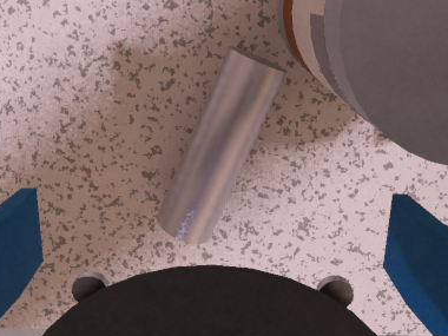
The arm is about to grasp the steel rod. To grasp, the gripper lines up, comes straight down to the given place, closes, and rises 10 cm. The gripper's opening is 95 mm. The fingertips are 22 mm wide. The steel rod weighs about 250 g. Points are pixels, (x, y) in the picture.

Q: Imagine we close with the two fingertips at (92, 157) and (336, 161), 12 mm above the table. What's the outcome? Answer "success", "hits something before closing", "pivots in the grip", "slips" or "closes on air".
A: success
